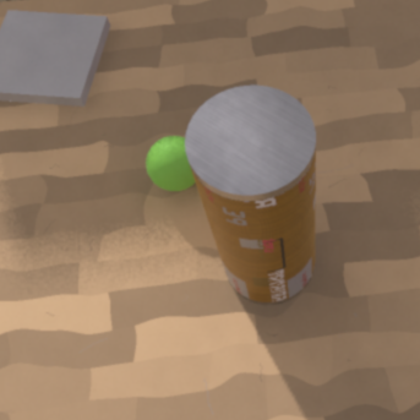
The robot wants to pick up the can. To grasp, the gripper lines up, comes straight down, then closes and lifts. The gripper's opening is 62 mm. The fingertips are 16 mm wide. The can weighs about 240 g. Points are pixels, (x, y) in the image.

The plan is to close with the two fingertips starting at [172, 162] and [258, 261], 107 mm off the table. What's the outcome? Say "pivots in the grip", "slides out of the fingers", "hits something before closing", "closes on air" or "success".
slides out of the fingers
